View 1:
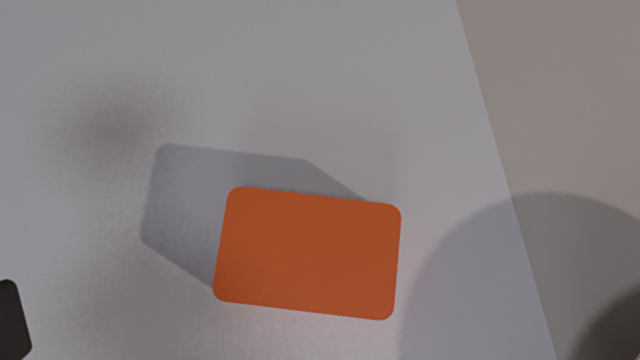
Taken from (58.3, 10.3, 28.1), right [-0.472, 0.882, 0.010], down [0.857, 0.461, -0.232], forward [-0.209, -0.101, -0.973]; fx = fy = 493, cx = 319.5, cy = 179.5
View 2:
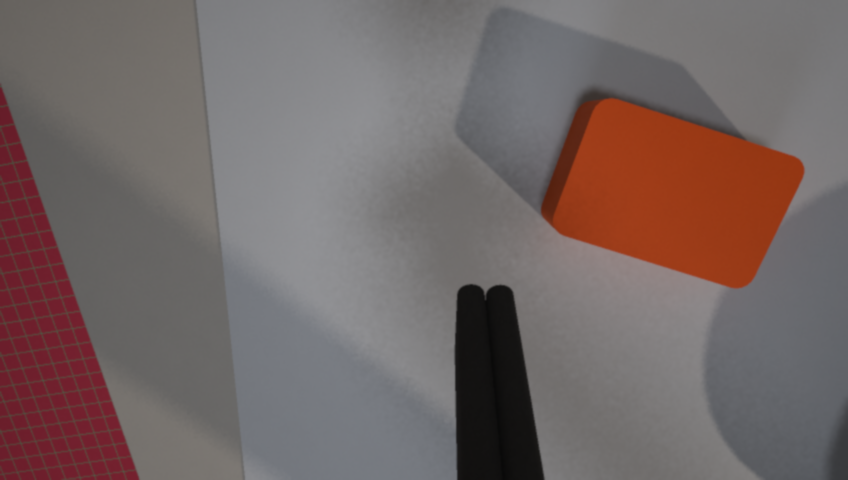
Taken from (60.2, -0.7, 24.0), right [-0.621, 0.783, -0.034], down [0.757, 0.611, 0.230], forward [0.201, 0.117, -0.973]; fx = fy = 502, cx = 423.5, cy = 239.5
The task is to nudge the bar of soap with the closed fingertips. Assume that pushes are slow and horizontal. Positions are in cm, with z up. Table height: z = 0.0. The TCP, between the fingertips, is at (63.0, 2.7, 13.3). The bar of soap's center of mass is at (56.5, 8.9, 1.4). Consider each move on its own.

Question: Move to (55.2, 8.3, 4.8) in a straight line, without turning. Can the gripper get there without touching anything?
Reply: Yes.

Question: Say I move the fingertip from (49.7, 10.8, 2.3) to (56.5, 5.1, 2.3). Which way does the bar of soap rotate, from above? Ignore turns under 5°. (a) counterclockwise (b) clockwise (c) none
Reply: a

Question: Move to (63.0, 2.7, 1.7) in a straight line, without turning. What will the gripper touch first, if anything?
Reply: Nothing

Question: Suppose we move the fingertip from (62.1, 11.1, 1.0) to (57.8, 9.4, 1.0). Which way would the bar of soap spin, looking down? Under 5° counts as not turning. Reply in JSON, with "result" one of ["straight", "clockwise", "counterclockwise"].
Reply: {"result": "straight"}

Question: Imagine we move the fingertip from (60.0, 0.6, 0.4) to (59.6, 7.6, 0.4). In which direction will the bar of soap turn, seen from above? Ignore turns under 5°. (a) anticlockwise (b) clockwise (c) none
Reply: a

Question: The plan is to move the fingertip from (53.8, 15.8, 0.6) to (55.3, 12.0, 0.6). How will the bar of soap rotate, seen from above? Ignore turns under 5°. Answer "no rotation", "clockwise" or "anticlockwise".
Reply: no rotation

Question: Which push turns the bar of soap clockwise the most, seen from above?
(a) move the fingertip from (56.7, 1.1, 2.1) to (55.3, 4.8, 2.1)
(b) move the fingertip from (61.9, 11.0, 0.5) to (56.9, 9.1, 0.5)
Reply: (a)

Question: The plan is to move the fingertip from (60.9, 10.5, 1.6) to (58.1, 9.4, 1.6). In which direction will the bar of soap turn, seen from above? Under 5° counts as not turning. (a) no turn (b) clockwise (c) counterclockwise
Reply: a

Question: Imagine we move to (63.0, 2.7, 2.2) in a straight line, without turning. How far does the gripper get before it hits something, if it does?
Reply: All the way
